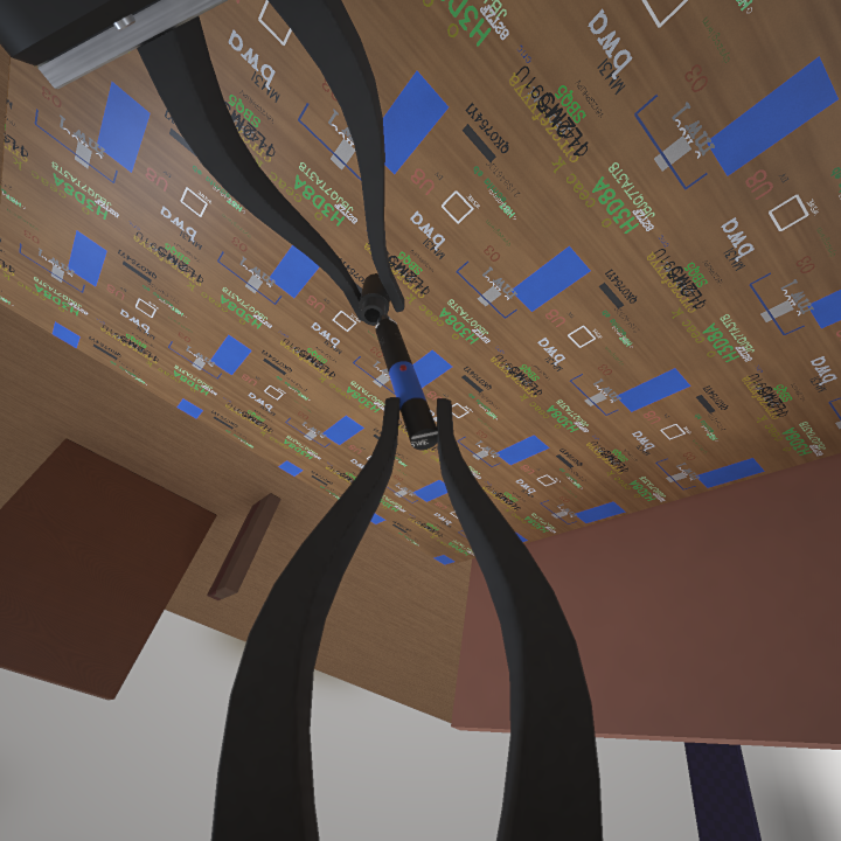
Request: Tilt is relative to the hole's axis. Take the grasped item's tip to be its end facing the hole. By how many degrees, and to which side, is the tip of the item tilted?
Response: 14° to the left

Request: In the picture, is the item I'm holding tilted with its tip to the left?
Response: Yes

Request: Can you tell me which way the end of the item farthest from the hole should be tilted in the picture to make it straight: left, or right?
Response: Left

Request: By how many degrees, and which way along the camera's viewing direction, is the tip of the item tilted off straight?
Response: 3° away from the camera

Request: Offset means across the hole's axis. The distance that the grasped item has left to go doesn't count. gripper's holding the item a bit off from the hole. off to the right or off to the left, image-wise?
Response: to the right

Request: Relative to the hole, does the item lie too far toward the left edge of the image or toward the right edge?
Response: It lies too far toward the right edge.
